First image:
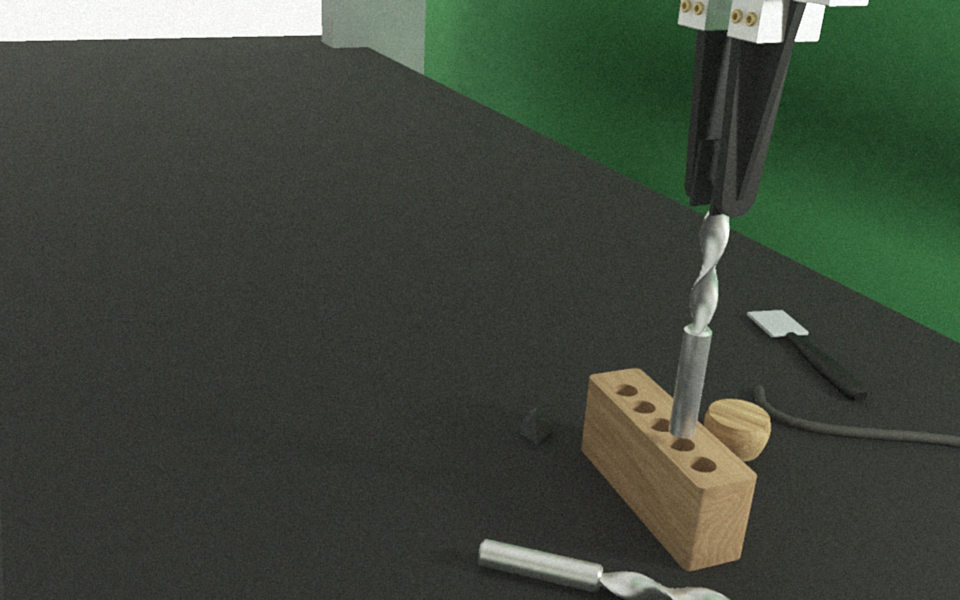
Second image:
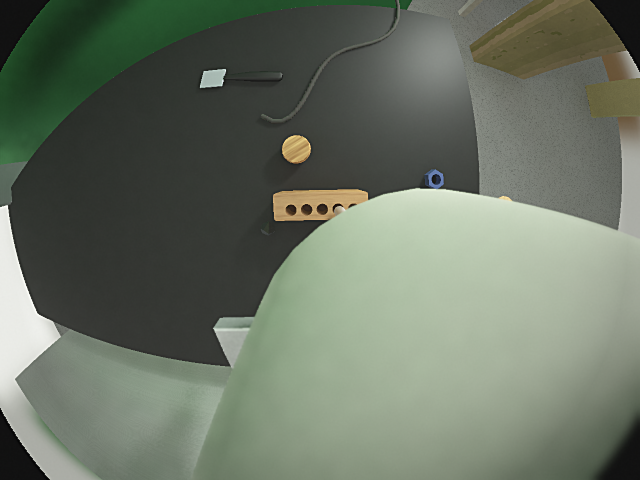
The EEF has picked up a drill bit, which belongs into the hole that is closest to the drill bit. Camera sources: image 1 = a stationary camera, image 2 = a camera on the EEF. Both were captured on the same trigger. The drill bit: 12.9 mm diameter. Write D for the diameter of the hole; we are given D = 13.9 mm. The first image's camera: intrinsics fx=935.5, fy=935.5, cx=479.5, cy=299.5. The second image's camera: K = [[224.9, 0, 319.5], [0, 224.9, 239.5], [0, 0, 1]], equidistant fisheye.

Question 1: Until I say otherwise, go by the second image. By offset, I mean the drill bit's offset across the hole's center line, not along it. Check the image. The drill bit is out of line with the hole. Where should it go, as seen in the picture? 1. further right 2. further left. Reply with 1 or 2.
2

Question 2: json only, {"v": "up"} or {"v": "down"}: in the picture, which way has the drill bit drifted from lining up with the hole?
{"v": "down"}

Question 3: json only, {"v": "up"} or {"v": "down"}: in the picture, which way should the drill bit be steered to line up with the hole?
{"v": "up"}
